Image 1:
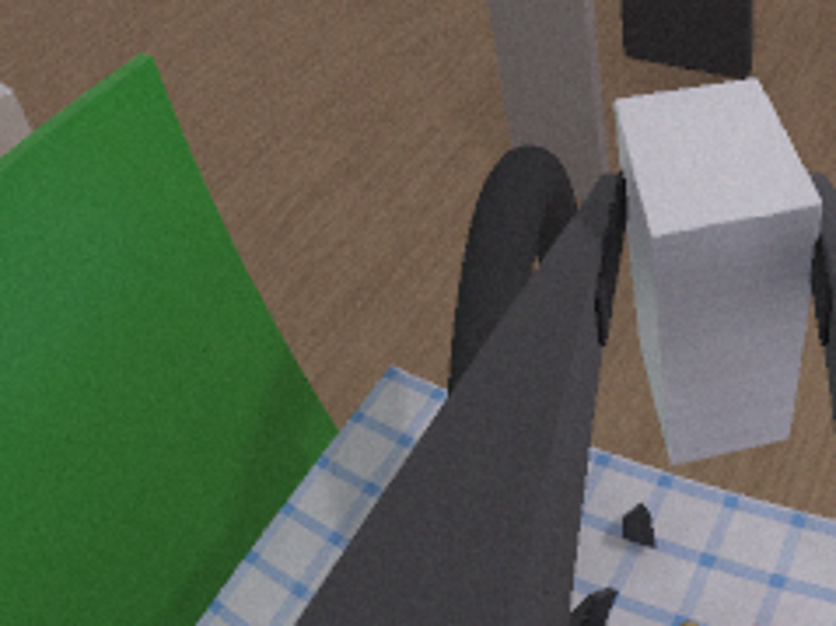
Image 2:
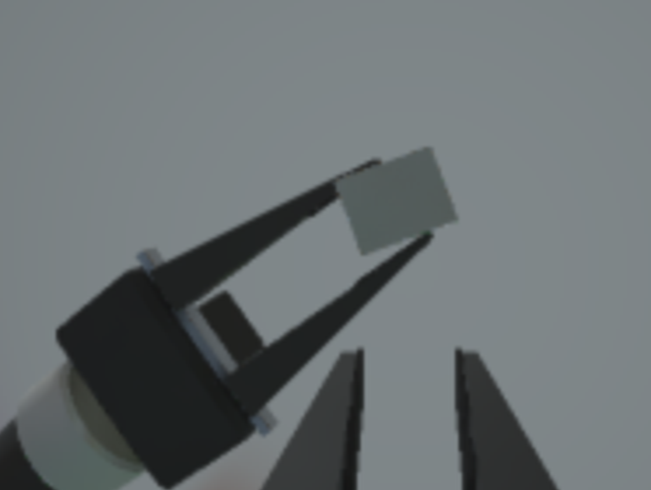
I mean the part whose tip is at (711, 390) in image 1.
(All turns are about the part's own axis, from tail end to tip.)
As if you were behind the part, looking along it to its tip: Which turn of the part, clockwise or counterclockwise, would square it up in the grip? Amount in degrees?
14.6 degrees clockwise
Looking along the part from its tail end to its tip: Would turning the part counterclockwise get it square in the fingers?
no
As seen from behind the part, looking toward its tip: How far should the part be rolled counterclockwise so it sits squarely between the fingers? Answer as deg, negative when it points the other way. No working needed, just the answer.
-14.6
